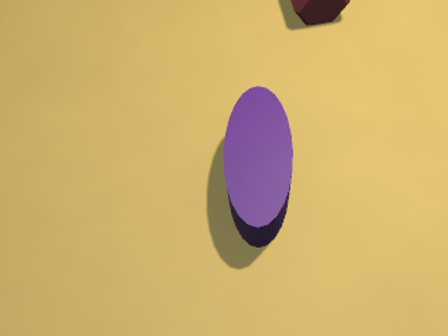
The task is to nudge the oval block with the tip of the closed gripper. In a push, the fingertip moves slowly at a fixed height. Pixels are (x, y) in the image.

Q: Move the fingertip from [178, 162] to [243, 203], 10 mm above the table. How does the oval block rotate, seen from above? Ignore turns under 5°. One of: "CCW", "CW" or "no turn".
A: CCW
